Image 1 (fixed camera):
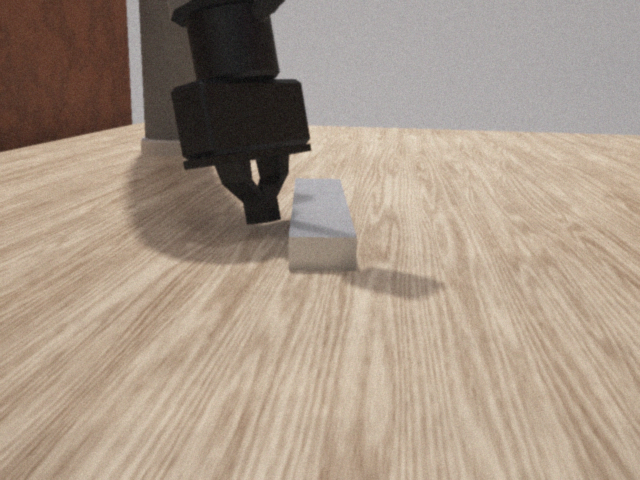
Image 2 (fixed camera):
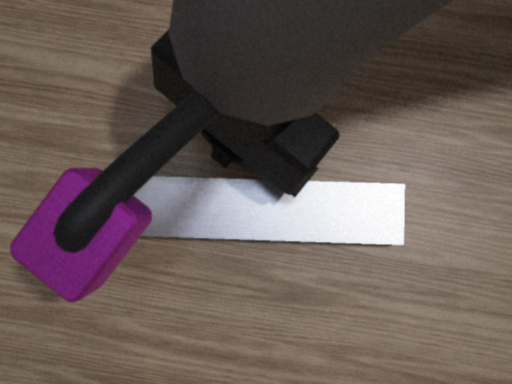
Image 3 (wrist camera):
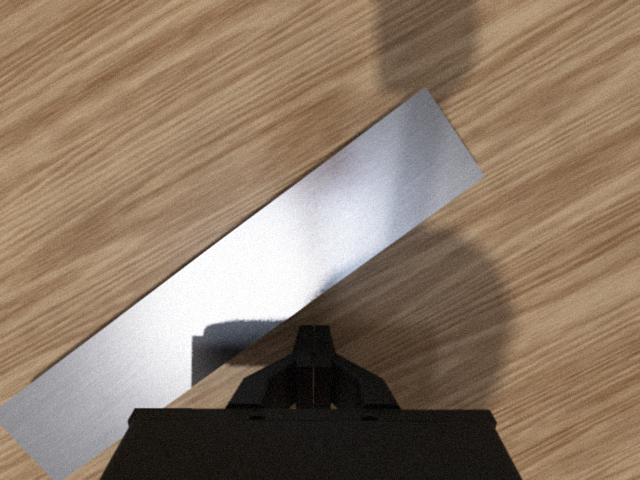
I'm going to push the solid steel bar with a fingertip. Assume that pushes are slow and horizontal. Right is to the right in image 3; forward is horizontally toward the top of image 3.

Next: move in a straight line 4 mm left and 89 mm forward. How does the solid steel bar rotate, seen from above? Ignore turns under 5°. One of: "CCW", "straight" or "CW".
CCW

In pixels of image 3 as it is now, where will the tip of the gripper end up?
(304, 139)

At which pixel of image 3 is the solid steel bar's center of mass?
(233, 292)

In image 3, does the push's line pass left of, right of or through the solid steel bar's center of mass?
Right of it
